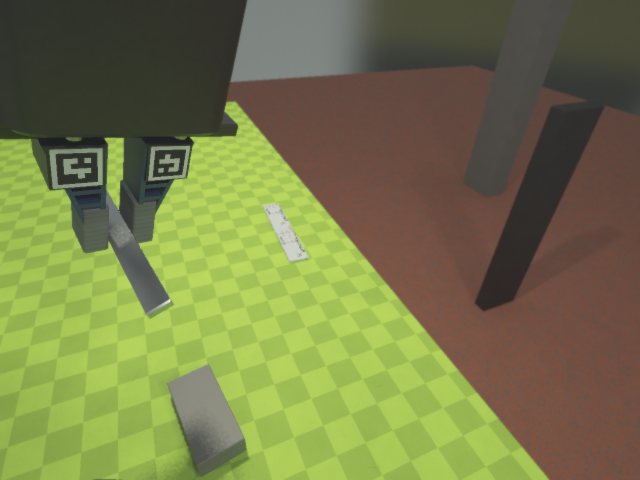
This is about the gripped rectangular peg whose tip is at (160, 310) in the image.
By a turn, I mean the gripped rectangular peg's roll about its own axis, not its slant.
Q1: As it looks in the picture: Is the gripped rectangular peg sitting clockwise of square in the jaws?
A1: No
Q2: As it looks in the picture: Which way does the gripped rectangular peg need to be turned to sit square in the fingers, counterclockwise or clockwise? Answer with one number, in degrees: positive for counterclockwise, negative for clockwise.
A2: -24
